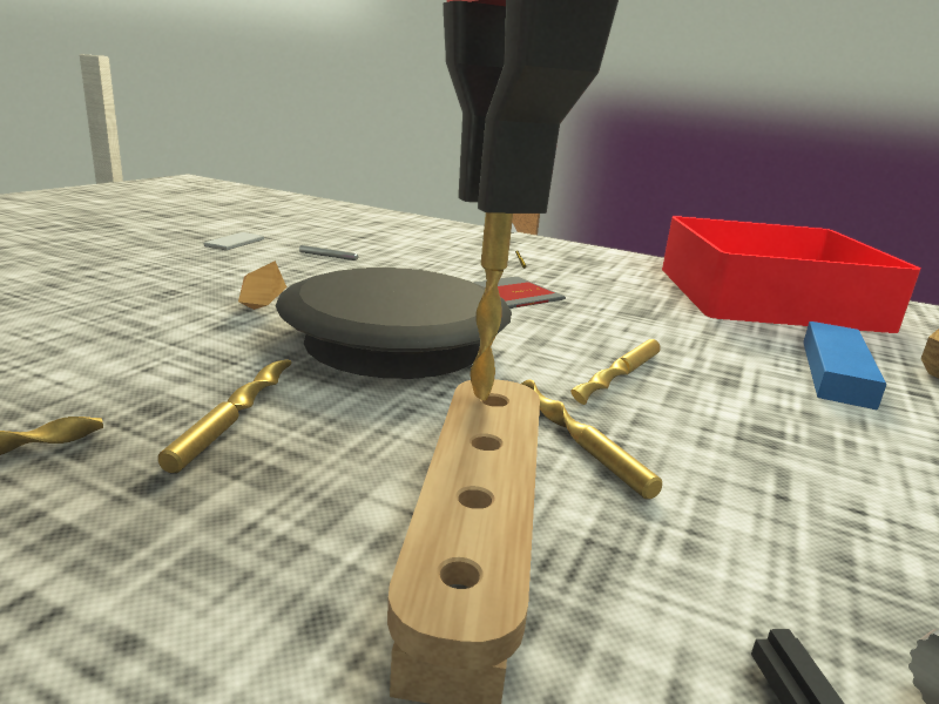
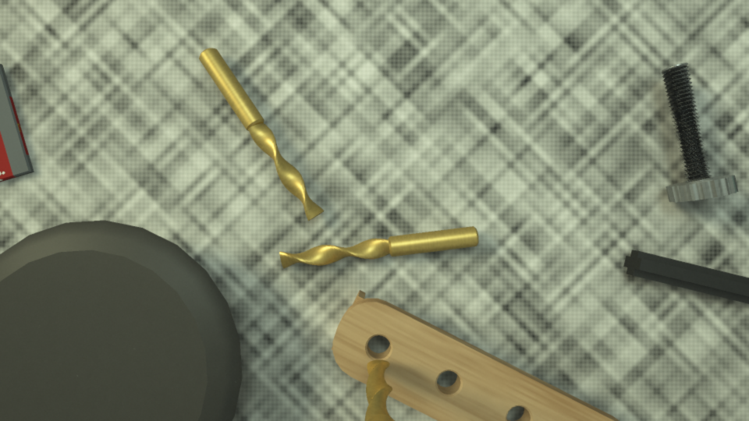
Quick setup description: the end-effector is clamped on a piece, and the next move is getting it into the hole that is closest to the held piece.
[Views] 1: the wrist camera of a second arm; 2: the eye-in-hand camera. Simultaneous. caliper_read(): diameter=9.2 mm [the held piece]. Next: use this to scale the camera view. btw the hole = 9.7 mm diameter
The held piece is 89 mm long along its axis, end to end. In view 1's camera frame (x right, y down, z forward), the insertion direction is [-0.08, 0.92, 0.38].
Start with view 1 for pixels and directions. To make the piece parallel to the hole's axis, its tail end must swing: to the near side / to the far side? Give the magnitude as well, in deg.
0°
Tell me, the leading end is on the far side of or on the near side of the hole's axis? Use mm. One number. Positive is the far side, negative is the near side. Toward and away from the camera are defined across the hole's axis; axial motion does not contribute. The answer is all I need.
-2
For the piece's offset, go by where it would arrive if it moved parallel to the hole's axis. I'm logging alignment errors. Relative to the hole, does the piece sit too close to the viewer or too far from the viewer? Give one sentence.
It sits too close to the viewer.
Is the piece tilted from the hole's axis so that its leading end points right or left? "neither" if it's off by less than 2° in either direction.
neither
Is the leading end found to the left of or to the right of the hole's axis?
Left
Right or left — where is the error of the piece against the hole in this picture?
Left
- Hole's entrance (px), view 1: (494, 399)
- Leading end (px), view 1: (480, 394)
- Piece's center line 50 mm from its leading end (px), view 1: (493, 264)
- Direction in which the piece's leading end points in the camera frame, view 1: [-0.09, 0.92, 0.39]
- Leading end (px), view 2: (378, 364)
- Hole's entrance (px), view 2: (378, 347)
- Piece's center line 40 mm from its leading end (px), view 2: (380, 413)
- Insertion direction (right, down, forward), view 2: [0.00, 0.01, 1.00]
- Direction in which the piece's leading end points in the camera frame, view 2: [-0.01, 0.01, 1.00]
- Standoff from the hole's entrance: 3 mm
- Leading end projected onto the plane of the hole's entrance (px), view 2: (378, 362)
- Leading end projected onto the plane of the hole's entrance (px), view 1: (479, 401)
